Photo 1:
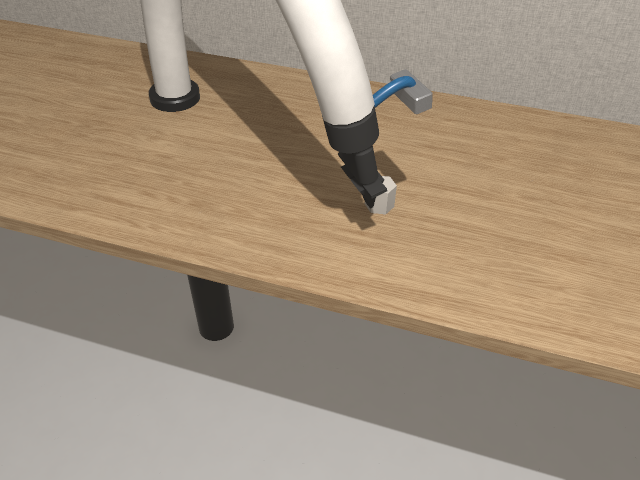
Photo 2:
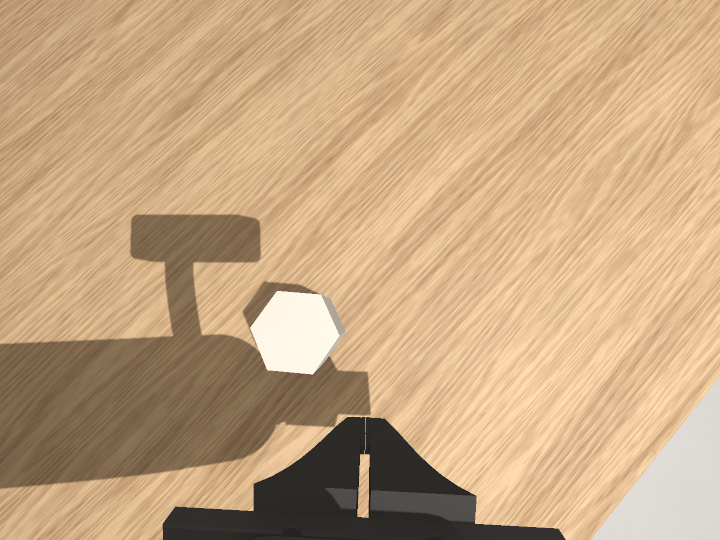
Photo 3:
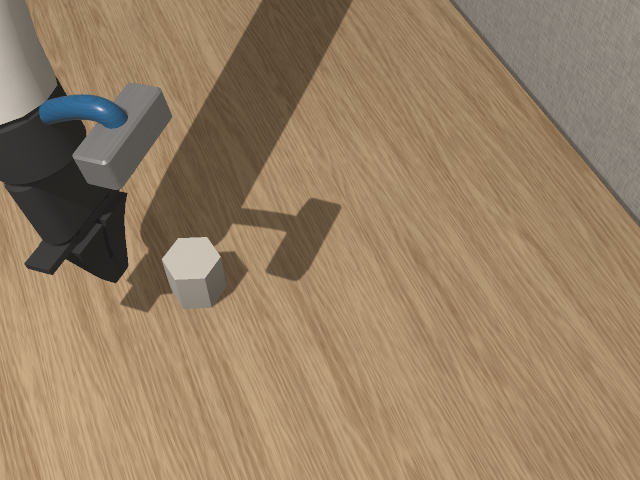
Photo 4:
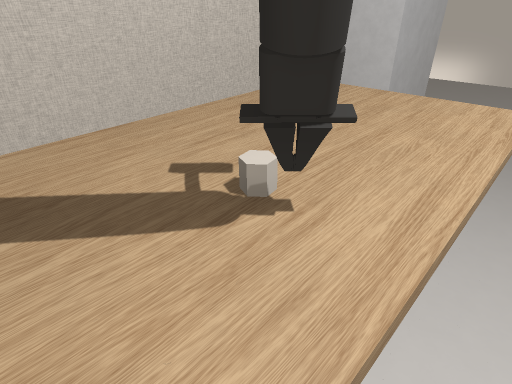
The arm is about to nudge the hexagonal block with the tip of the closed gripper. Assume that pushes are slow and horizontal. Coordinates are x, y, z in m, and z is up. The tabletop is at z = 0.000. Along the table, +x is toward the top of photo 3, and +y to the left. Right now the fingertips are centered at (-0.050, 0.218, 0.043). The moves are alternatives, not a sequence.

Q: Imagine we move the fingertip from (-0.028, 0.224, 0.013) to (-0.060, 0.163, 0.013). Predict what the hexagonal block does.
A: It slides, and turns counterclockwise by about 50° (seen from above).

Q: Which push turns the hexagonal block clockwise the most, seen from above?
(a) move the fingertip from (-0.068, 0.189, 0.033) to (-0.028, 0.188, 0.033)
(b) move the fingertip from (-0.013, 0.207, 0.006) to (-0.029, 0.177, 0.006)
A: (a)

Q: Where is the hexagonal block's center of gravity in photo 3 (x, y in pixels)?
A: (195, 273)
